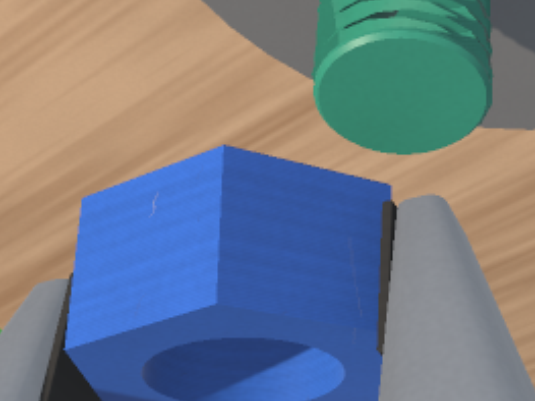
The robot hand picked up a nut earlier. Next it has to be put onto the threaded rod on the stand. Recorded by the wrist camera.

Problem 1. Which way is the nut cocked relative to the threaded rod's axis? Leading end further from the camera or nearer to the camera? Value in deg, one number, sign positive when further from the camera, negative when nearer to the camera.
-9
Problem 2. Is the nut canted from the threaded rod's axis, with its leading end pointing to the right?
no
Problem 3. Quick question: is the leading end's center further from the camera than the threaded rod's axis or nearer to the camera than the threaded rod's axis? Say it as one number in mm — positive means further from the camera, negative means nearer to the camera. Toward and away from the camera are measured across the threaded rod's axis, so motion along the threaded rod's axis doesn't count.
14
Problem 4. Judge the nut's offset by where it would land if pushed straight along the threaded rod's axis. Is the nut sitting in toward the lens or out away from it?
out
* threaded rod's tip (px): (402, 99)
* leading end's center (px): (249, 230)
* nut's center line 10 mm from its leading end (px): (246, 313)
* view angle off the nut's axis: 63°
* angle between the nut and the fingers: 10°
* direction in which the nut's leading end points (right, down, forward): [-0.05, -0.87, 0.50]
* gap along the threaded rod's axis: 8 mm
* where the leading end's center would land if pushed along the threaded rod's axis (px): (256, 172)
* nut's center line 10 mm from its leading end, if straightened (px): (239, 305)
